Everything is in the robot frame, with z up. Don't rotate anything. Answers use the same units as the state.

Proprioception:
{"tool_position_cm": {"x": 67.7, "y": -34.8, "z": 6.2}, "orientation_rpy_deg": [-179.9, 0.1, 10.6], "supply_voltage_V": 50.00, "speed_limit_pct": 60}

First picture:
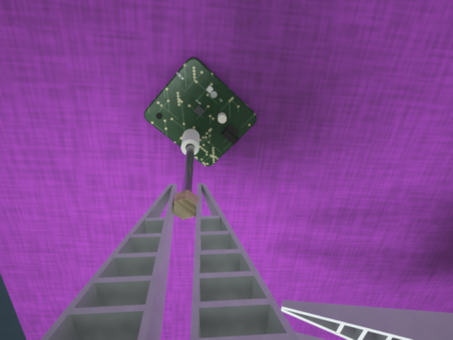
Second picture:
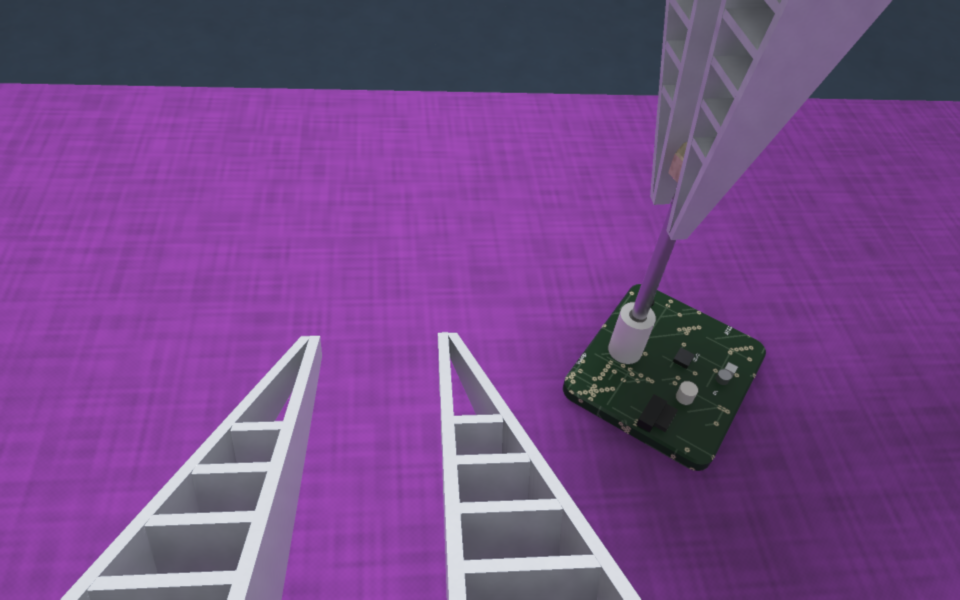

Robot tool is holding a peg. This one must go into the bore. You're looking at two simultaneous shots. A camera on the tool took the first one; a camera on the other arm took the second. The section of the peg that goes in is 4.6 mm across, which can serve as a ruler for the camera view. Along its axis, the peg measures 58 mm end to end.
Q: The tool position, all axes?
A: {"x": 67.7, "y": -34.8, "z": 6.2}

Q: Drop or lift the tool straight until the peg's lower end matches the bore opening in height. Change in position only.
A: {"x": 0.0, "y": 0.0, "z": -0.1}

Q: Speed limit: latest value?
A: 60%
